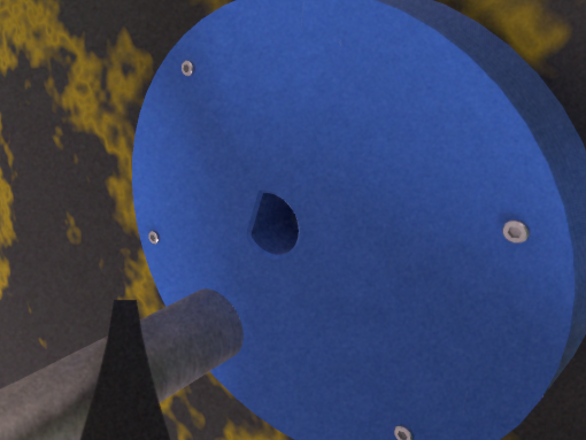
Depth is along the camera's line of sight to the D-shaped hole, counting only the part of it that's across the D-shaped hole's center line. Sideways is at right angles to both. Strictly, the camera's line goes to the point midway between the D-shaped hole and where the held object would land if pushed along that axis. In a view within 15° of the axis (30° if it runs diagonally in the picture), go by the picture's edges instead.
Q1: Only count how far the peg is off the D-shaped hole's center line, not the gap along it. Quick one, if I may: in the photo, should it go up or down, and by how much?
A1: Up, 14 mm
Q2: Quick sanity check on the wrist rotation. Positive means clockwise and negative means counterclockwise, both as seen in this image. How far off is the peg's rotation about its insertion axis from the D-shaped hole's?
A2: -12°
